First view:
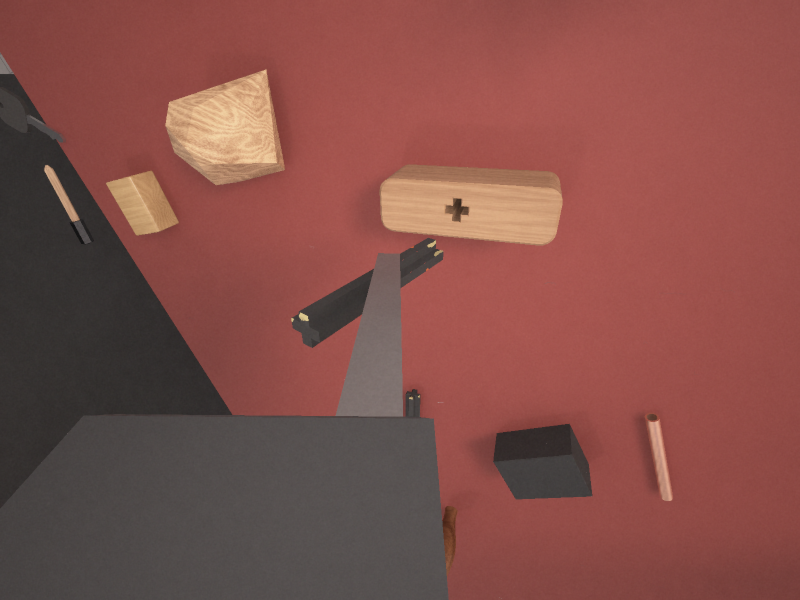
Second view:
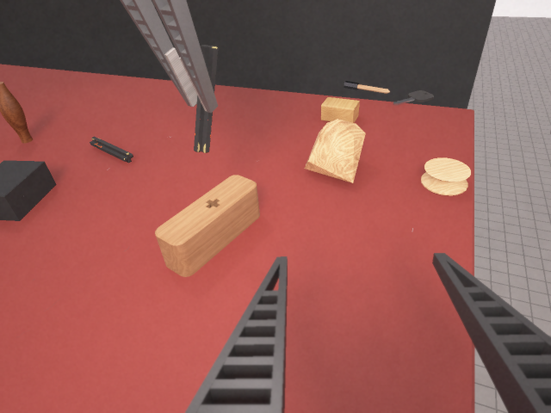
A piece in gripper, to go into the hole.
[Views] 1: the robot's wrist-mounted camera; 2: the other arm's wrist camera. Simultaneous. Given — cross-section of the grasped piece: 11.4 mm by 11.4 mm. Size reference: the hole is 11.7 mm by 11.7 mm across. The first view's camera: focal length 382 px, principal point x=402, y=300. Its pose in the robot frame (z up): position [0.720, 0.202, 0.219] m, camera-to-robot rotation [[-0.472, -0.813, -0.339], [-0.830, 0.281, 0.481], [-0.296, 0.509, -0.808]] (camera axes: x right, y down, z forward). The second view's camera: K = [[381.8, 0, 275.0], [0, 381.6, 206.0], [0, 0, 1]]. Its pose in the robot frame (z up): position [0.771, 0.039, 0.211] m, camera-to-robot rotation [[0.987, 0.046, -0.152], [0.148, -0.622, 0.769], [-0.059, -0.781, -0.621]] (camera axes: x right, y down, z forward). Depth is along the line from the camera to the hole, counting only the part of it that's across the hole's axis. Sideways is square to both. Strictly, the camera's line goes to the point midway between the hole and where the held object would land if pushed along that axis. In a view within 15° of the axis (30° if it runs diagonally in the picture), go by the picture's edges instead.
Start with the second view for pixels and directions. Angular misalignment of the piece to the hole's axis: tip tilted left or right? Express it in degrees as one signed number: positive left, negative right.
15
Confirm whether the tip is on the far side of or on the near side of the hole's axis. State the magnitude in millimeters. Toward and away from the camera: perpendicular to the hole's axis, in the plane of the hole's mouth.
3.4 mm to the far side
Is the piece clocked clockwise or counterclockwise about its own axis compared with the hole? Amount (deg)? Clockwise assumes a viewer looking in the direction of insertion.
2° clockwise
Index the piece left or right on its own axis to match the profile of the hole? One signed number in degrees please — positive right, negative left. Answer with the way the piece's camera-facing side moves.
2
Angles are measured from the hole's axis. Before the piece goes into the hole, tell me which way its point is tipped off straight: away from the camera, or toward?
Toward
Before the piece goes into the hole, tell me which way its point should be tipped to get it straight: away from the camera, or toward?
Away
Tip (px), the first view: x=432, y=251
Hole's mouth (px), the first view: x=456, y=210
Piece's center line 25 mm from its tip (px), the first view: x=395, y=273
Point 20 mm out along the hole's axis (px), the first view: x=448, y=224
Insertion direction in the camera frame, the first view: [0.30, -0.51, 0.81]
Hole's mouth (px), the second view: x=212, y=203
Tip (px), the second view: x=201, y=151
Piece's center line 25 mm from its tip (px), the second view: x=204, y=115
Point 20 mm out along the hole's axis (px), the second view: x=208, y=181
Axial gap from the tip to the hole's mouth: 44.1 mm
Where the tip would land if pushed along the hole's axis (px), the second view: x=211, y=200
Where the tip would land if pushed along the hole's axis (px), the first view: x=452, y=215
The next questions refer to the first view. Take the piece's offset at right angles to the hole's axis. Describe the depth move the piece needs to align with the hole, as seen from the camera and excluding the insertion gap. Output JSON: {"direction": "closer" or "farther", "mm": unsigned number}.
{"direction": "closer", "mm": 3.4}
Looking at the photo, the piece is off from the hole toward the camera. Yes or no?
No
